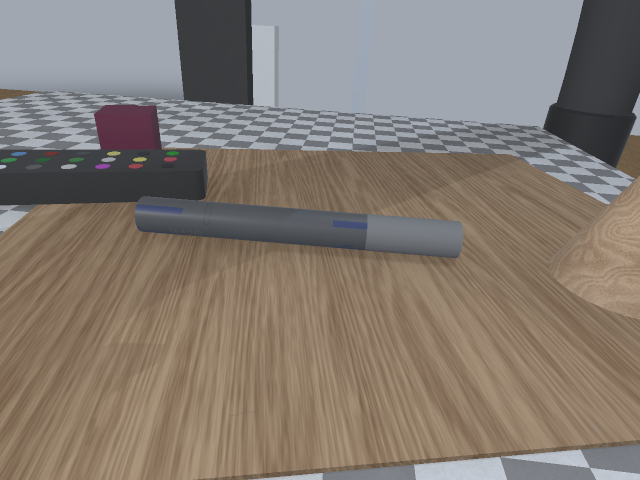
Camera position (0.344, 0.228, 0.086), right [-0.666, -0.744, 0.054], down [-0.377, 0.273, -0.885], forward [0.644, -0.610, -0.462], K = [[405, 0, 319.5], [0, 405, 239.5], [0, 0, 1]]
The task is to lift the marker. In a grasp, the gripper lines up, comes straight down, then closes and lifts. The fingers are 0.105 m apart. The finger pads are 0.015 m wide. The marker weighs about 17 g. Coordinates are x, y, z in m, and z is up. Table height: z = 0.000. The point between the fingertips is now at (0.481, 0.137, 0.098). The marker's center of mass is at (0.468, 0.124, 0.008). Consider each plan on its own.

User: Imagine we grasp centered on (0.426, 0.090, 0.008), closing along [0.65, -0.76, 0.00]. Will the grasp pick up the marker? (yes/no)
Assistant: yes

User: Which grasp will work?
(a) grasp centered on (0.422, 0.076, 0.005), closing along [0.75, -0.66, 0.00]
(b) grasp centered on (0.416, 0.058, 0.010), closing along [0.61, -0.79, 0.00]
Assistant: (a)

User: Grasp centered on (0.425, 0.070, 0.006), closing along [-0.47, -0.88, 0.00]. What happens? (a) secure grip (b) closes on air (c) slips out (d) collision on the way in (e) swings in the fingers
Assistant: d

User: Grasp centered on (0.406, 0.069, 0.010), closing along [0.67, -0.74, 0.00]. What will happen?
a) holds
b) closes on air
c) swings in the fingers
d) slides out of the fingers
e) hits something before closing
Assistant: b

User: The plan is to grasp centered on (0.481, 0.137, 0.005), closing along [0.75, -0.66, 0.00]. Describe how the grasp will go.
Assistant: It's held firmly, and lifts cleanly.

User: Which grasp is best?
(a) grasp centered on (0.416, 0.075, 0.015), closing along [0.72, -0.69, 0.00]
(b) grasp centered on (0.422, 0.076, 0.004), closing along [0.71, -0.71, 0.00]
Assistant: (b)

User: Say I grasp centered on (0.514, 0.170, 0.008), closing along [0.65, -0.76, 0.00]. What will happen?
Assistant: A finger hits the remote on the way in.
